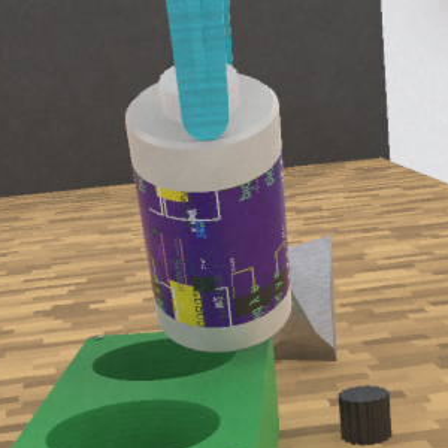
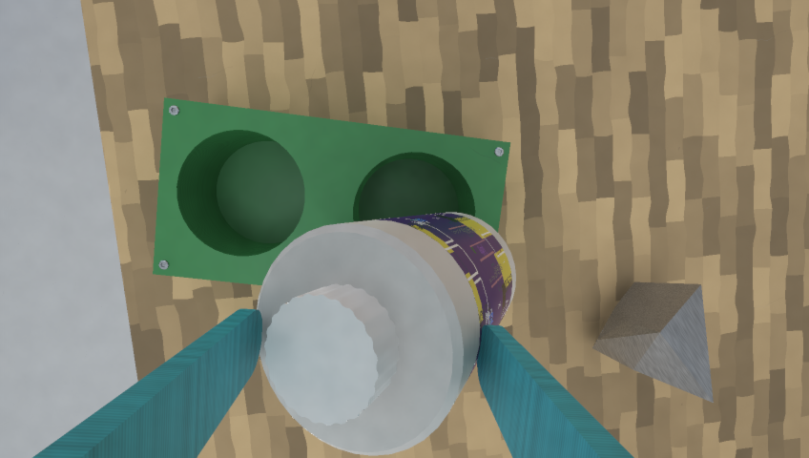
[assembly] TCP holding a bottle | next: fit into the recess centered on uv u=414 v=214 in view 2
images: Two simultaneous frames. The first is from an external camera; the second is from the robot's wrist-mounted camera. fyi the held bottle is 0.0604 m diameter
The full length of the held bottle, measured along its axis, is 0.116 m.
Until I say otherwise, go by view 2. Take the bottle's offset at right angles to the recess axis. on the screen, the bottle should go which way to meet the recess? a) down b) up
b
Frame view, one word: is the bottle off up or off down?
down
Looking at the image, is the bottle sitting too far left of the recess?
No
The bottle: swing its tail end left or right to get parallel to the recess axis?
right
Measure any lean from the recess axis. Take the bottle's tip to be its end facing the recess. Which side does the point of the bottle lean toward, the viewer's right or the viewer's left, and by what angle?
The viewer's right, 25°
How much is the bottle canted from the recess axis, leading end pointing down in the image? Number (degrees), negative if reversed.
1
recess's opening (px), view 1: (164, 357)
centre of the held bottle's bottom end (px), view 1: (224, 310)
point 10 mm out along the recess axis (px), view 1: (161, 335)
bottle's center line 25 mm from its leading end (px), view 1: (219, 266)
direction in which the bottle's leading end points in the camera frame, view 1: [0.08, 0.78, 0.61]
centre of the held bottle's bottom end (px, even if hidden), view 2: (452, 274)
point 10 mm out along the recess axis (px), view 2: (416, 215)
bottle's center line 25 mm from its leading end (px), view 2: (437, 283)
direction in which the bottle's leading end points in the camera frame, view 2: [0.37, -0.07, 0.93]
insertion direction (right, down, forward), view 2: [-0.05, -0.10, 0.99]
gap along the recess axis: 14 mm
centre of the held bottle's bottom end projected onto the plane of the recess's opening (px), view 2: (448, 268)
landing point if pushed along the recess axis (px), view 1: (227, 340)
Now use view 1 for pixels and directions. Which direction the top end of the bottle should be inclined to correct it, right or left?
It should be inclined to the right.
